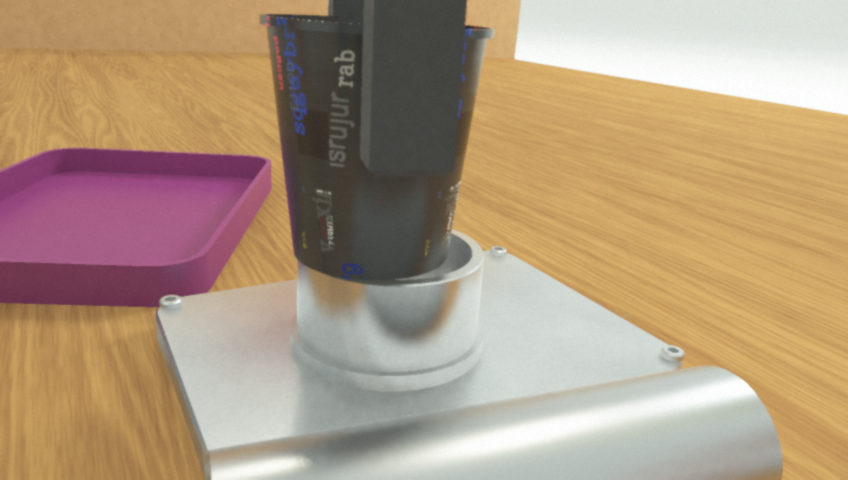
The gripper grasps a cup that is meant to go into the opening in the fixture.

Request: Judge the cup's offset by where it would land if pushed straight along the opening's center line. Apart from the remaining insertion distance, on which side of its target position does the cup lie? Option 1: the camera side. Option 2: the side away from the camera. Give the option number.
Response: 1
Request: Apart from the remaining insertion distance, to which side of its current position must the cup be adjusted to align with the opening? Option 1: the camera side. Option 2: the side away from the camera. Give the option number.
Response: 2
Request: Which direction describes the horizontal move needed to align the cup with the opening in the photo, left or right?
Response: Right
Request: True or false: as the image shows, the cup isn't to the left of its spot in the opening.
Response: False
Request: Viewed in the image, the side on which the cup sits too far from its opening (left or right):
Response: Left
